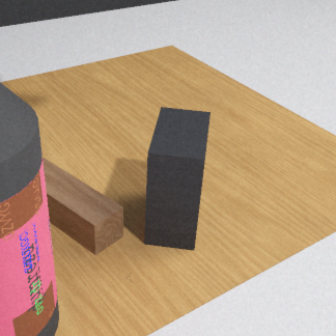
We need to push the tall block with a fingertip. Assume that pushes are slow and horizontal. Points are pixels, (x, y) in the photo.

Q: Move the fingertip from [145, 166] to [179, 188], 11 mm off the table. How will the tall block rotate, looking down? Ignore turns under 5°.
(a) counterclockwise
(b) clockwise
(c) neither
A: b

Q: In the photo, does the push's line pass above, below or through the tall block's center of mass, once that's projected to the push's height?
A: Above it

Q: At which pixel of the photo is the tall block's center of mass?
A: [177, 177]

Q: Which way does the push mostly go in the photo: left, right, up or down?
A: right
